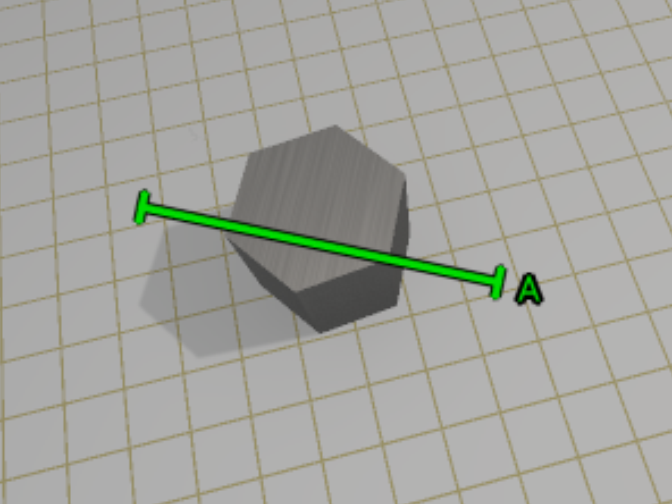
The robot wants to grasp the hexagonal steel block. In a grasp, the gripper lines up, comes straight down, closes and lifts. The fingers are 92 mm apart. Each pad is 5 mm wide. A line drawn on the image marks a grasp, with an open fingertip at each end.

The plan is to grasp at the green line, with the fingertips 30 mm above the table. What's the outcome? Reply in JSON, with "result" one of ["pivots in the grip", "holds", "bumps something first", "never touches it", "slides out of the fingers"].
{"result": "holds"}
